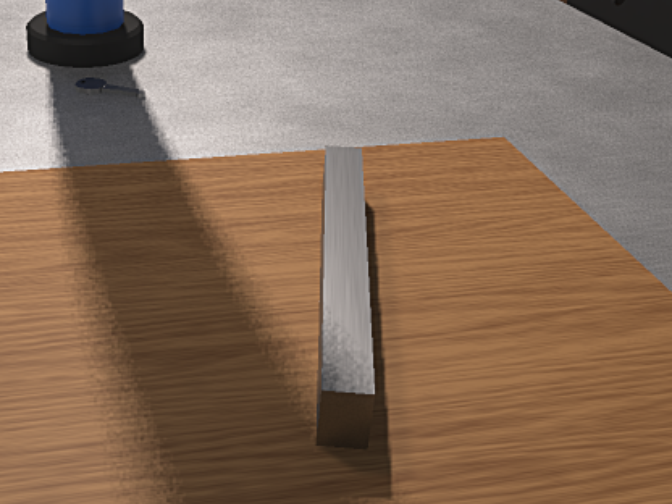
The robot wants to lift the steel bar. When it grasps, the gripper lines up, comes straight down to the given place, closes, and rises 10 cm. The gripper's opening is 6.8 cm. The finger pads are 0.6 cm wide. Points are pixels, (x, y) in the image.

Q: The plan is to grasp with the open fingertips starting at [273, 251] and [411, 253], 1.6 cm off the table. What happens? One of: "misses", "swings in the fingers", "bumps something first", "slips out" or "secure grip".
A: slips out
